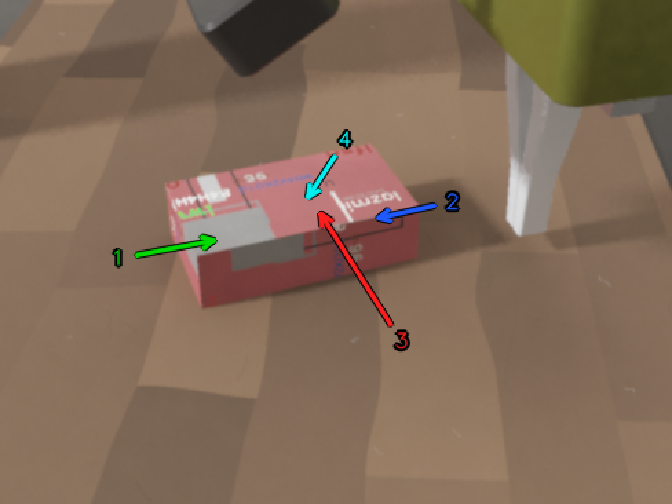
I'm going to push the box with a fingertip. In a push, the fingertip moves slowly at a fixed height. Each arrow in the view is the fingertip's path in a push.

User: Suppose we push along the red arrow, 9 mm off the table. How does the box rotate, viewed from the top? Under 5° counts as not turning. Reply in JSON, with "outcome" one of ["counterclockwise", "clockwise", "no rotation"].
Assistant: {"outcome": "counterclockwise"}
